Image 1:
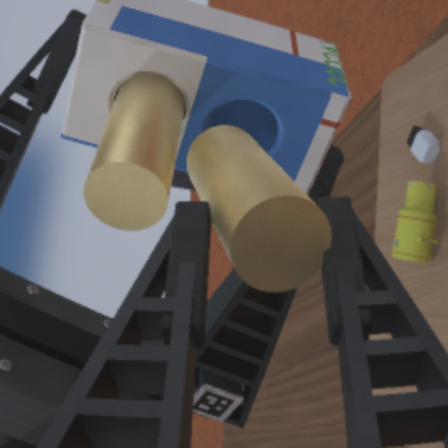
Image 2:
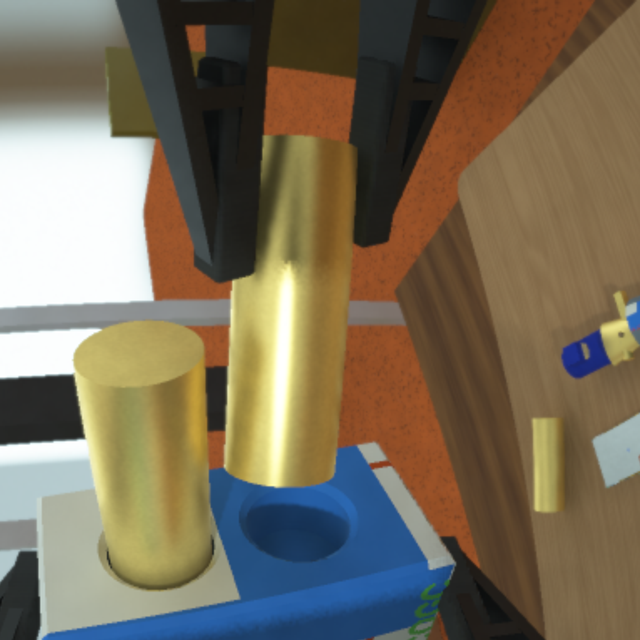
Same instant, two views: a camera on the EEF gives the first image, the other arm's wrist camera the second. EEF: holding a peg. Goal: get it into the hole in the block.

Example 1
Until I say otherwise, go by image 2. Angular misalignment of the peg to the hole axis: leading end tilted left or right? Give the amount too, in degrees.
0 degrees
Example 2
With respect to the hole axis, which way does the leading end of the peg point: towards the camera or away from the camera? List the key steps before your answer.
If it were straight, the peg would be seen about 50° from end-on
It's seen about 71° from end-on
Its rear end leans 71 - 50 = 21° away from the camera, so its leading end points towards the camera
Final answer: Towards
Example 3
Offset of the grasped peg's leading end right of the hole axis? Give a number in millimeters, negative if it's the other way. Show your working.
Leading end at (279, 467), hole at (299, 517)
Gap along the axis ≈ 14.0 mm
Pushed straight in, it lands at (276, 525)
Its miss has a component of 22.1 px left
Scale that way ≈ 5.39 px/mm
Offset = 22.1 / 5.39 = 4.1 mm
Final answer: -4.1
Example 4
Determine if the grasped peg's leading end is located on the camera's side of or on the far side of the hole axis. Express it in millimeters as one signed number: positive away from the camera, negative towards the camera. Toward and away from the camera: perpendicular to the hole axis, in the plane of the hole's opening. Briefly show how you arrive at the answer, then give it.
Image 2: leading end at (279, 467), hole at (299, 517)
Image 1: leading end at (223, 161), hole at (242, 133)
Let g be the gap along the axis, d the offset away from image 2's camera, and s the offset to the right in image 2
s ≈ -4.1 mm
In image 2 it looks 8.0 mm out along the axis: 0.71 g + 0.7 d + 0.02 s = 8.0
In image 1 it looks 7.0 mm out along the axis: 0.53 g - 0.68 d + 0.51 s = 7.0
Solving: g = 13.9 mm, d = -2.5 mm
Final answer: -2.5
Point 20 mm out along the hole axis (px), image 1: (242, 176)
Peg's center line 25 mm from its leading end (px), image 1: (245, 193)
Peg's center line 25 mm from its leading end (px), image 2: (289, 319)
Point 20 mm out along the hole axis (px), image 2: (306, 431)
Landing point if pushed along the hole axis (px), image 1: (225, 132)
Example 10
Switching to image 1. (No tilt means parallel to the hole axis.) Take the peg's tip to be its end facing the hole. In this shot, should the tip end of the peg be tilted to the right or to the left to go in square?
It should be tilted to the right.
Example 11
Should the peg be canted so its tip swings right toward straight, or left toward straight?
Right
